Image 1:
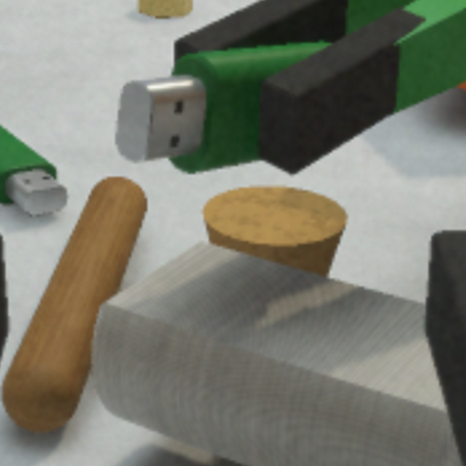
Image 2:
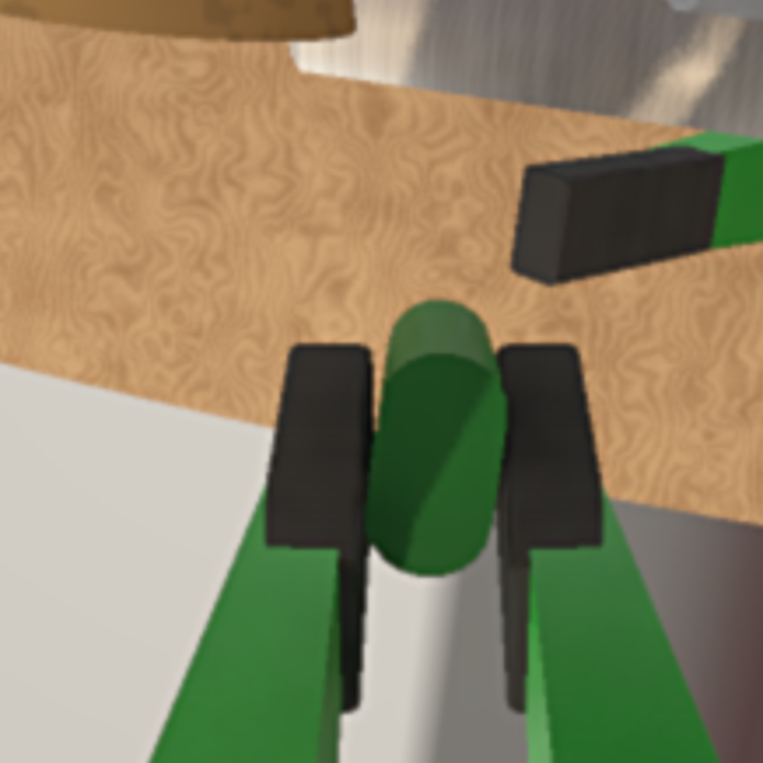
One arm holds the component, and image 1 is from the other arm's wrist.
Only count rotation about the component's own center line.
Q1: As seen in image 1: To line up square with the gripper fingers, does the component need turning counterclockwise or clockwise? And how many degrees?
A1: 7.0° clockwise
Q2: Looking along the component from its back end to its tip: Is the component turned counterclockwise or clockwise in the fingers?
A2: Clockwise
